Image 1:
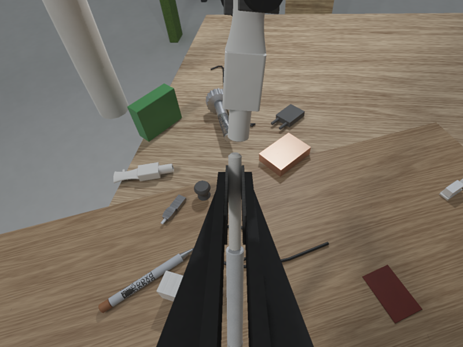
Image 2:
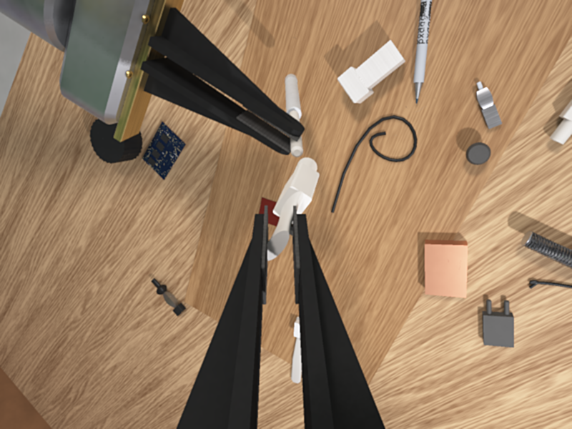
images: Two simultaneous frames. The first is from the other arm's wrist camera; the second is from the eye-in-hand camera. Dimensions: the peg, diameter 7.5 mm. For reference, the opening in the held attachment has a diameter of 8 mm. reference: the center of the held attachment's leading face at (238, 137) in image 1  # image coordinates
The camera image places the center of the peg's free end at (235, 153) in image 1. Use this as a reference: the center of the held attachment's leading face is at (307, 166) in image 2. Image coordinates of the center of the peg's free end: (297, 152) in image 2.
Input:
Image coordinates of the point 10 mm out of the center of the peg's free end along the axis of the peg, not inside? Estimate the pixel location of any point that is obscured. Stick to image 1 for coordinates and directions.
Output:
(235, 135)

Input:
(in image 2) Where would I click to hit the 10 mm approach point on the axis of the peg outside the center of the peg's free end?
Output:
(297, 160)

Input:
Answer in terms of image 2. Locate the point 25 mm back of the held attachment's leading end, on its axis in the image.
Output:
(299, 186)

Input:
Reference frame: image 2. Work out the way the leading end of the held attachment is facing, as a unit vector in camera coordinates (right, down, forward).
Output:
[0.21, -0.55, 0.81]

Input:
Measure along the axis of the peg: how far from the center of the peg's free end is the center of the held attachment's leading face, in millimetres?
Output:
7 mm

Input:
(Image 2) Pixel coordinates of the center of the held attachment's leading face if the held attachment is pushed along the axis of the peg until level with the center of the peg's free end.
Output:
(306, 160)

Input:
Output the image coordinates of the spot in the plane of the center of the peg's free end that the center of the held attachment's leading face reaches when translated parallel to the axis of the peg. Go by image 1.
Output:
(238, 149)

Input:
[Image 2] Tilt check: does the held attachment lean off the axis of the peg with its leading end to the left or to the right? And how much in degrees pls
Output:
right, 12.9°

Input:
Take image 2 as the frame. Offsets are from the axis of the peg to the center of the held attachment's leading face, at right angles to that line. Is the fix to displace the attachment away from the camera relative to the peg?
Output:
No

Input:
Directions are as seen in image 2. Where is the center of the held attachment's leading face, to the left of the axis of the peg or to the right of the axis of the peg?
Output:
right

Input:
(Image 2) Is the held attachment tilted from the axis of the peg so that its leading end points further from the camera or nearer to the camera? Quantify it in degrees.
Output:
further, 4.6°

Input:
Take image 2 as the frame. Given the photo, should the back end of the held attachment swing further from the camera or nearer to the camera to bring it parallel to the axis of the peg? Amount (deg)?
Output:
further, 4.6°

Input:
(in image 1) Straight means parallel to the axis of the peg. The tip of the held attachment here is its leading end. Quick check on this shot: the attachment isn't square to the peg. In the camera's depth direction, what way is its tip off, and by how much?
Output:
Away from the camera, 13.1°

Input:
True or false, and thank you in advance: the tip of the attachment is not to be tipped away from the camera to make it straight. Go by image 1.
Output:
True
